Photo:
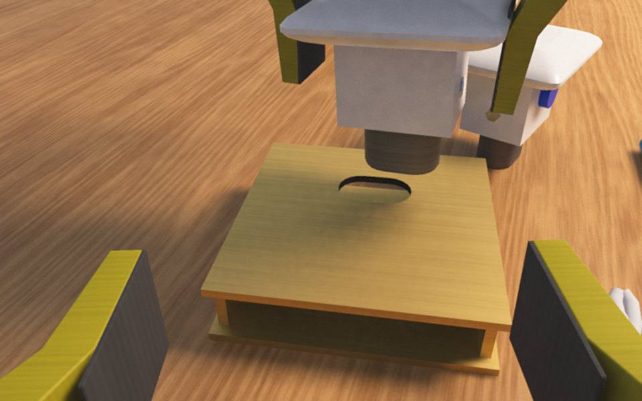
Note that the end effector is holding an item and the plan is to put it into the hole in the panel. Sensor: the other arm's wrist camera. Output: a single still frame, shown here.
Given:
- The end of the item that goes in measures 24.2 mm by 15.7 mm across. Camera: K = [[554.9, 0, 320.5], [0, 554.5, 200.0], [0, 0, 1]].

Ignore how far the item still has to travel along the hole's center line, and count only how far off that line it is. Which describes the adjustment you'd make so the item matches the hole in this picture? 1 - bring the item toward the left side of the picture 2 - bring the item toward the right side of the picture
1

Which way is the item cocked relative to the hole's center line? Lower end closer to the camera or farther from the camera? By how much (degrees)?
closer, 1°

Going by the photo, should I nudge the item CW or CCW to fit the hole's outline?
Nudge it 11° CCW.

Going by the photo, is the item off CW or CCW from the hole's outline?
It's off 11° CW.

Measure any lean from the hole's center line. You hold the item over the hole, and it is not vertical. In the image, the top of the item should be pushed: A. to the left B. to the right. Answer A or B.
B

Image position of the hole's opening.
(374, 189)

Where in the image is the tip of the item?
(401, 162)

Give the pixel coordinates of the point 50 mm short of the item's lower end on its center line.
(404, 4)

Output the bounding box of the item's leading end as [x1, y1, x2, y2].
[367, 149, 437, 175]

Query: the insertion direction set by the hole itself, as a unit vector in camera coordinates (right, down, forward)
[0.01, 0.83, 0.56]

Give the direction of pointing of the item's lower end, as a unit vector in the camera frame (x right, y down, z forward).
[0.06, 0.84, 0.54]

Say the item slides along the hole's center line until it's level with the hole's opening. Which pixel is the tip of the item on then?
(399, 189)

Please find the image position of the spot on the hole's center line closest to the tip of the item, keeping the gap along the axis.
(376, 161)
